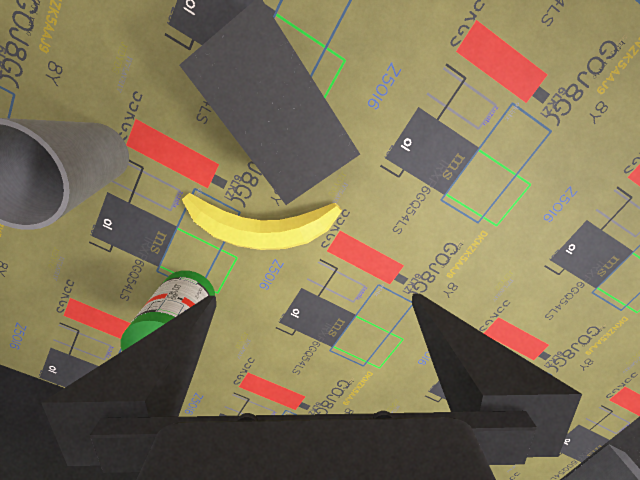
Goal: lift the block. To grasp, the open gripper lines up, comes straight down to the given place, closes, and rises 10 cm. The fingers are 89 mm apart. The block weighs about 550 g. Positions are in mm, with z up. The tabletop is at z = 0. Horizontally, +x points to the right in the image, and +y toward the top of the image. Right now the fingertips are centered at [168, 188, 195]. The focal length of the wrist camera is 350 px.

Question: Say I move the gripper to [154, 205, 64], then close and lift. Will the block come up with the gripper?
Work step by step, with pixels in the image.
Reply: Open fingertips: [238, 189] and [352, 189]
Their height above the table: 64 mm
Way in: clear.
The fingers overlap it by 20 mm from their tips.
They meet a corner or a slope.
That's too steep for friction to hold.
Answer: No

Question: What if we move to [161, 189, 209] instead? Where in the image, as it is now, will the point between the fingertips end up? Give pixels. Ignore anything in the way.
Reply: [296, 315]

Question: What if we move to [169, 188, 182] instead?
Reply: [315, 284]

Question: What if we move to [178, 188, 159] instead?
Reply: [331, 263]

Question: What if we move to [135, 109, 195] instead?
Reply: [253, 424]
